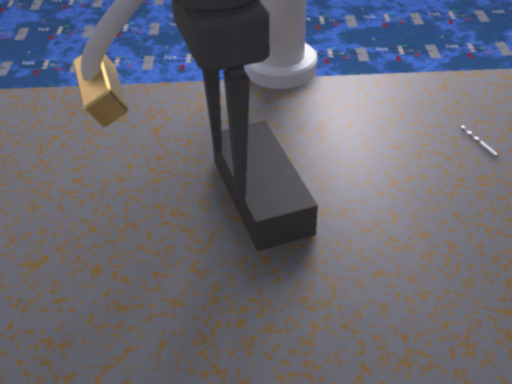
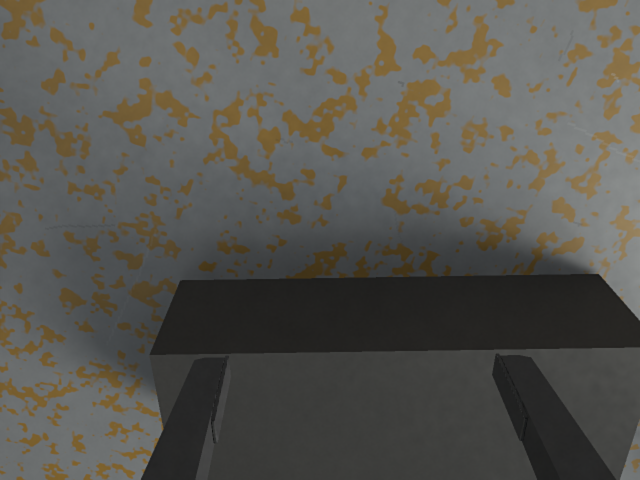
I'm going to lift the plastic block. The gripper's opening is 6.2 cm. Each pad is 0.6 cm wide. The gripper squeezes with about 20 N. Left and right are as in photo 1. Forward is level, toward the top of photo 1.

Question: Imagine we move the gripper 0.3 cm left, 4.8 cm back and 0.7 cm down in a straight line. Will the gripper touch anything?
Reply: No.
